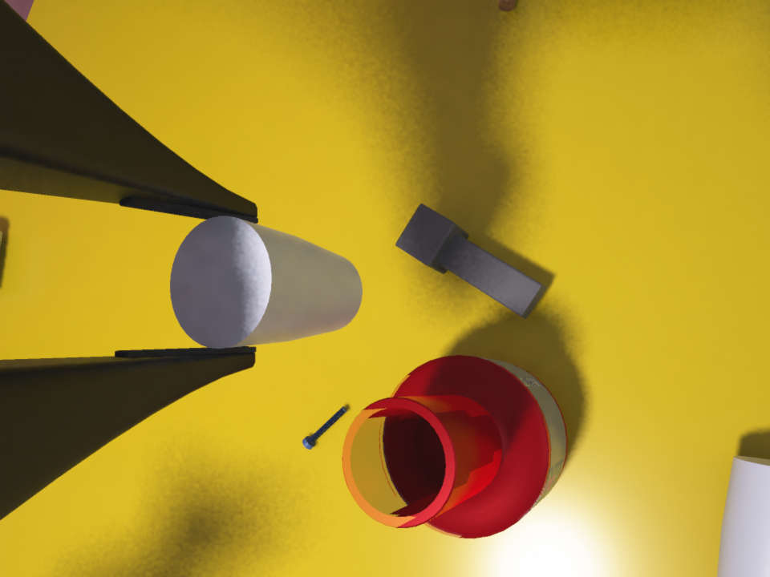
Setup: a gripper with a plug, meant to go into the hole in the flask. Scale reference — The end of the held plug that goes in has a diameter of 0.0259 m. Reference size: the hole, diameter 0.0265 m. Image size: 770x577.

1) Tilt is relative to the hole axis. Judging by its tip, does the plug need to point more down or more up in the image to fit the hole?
down
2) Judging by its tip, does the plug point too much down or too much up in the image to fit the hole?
up
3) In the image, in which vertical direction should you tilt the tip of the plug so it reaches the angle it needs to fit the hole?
Down
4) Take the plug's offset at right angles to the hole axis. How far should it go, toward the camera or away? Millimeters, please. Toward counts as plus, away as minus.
+21 mm
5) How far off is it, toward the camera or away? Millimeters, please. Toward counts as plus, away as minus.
-21 mm
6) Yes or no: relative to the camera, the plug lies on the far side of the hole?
Yes
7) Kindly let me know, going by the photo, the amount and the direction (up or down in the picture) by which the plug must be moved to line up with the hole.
Down, 43 mm
